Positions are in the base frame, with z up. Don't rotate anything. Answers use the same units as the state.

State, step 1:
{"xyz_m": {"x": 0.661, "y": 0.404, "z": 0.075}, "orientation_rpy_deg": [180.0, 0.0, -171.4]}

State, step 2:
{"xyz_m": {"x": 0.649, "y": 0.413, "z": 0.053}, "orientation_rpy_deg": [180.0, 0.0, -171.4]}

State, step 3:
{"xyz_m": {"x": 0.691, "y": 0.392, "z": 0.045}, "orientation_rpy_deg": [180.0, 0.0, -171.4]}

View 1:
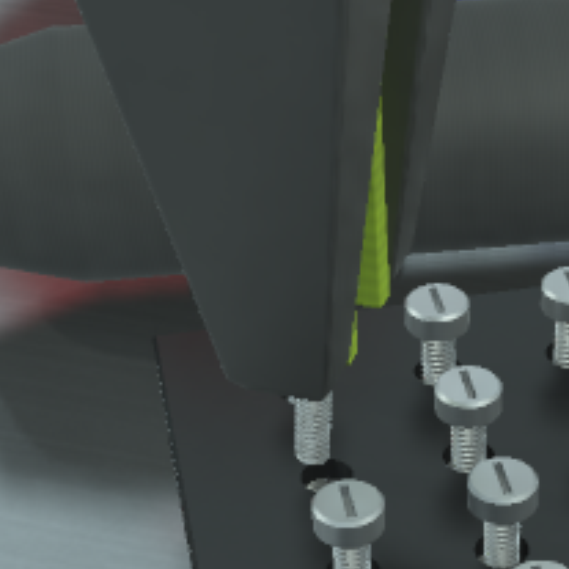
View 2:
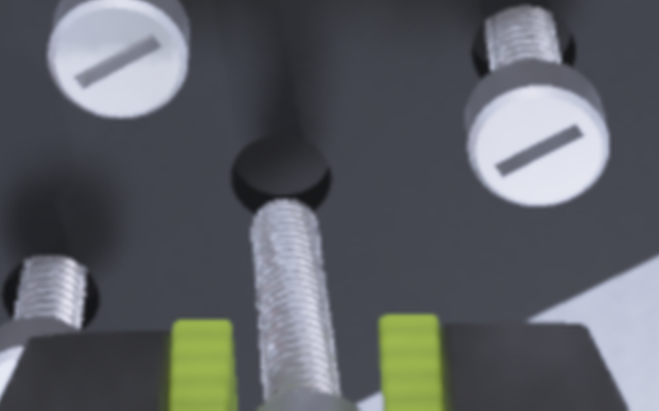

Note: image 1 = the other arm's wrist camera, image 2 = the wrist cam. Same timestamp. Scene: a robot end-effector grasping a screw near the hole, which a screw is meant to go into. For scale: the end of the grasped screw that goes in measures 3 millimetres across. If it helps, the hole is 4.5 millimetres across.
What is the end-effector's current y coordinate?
0.392
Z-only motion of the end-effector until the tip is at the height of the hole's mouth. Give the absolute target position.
{"x": 0.691, "y": 0.392, "z": 0.043}
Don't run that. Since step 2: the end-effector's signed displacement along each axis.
{"x": 0.042, "y": -0.021, "z": -0.008}
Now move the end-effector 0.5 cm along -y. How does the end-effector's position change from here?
{"x": 0.000, "y": -0.005, "z": 0.000}
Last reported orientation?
[180.0, 0.0, -171.4]
